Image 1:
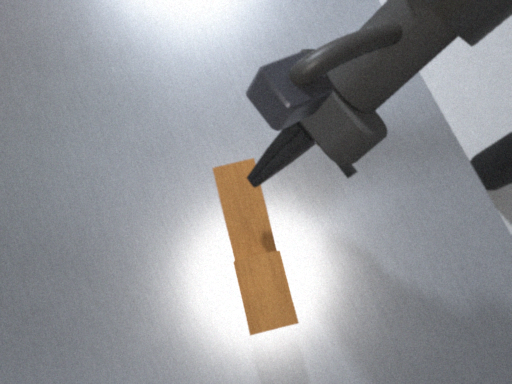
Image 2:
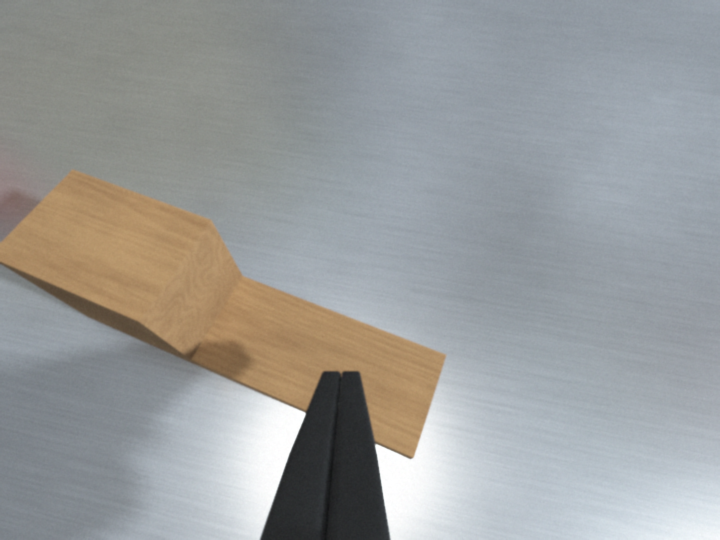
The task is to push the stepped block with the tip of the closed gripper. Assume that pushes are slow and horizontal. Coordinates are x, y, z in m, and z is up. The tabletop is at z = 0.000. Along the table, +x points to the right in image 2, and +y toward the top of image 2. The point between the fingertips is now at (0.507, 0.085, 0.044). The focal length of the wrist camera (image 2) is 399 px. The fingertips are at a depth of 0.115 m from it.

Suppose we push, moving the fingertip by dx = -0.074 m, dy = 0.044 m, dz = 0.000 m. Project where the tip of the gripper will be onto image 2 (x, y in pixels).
(125, 248)

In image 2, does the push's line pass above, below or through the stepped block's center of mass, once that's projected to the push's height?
Through it

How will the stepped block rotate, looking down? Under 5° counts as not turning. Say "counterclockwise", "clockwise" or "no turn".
no turn
